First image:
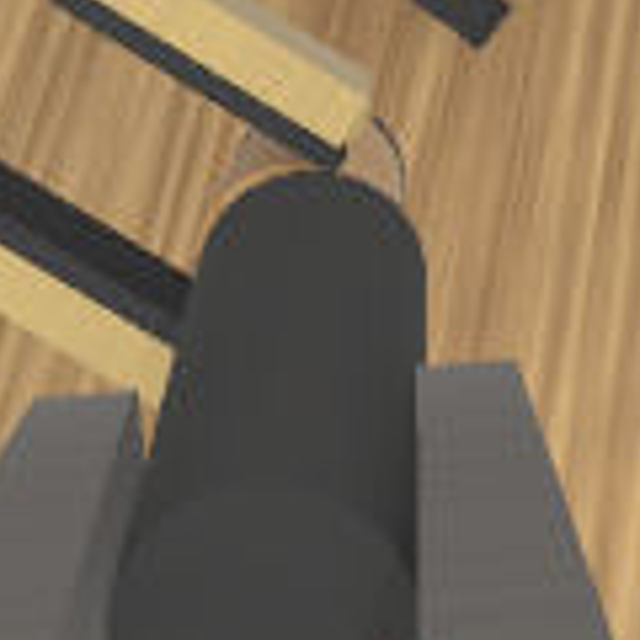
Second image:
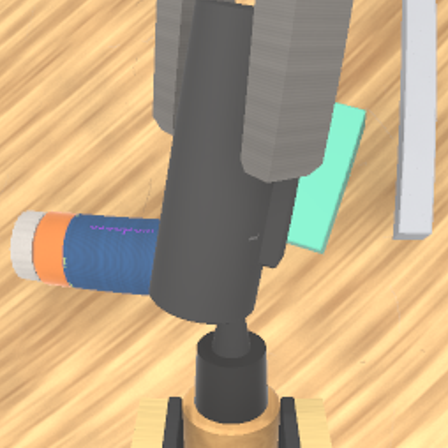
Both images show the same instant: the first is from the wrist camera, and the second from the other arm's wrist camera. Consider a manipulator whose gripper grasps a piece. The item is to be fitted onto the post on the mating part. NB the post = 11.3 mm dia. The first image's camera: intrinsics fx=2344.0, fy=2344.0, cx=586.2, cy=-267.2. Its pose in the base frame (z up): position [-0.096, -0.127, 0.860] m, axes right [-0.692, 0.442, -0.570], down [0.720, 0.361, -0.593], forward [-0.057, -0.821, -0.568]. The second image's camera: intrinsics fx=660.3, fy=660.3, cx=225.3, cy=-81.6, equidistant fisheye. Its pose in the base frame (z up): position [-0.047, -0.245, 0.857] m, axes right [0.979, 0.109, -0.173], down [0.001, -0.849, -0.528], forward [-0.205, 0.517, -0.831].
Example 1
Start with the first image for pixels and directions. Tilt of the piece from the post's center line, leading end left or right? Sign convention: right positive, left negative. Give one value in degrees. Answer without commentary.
1
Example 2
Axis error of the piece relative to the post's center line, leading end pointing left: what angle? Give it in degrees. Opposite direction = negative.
-1
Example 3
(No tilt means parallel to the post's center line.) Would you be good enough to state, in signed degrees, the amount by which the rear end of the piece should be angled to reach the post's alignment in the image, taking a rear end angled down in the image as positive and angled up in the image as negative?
-11°
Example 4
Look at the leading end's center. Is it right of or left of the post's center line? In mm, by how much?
Right, 2.2 mm
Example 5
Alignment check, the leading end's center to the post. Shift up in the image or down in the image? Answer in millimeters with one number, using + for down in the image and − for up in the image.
3.6
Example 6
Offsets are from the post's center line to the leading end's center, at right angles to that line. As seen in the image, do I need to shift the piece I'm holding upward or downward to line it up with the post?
downward
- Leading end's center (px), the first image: (312, 276)
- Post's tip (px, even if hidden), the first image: (280, 326)
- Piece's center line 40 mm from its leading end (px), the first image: (267, 603)
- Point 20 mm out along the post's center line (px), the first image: (259, 409)
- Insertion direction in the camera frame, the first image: [-0.07, 0.01, 1.00]
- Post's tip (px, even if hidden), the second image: (231, 306)
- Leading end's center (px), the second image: (201, 298)
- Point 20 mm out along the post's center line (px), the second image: (231, 183)
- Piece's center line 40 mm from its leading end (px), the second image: (249, 25)
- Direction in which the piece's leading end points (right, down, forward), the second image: [-0.16, 0.98, -0.08]
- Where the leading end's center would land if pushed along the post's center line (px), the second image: (201, 307)
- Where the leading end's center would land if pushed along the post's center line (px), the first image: (313, 271)
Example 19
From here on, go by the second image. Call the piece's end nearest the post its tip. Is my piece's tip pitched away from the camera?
No.
